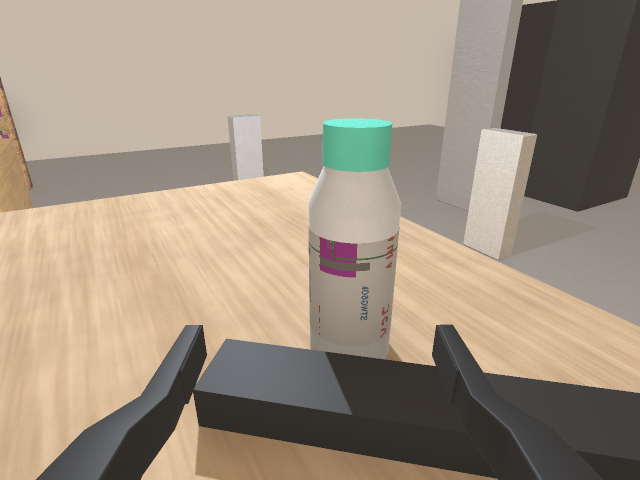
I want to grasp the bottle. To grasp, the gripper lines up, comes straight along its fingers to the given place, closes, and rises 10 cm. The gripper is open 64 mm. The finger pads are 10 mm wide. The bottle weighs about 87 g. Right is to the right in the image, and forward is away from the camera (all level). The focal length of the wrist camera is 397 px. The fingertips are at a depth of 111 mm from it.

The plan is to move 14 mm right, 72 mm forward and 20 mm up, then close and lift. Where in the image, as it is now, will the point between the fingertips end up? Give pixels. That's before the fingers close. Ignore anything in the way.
(351, 193)

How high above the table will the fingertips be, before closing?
82 mm

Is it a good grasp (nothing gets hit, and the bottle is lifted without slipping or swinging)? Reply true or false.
true
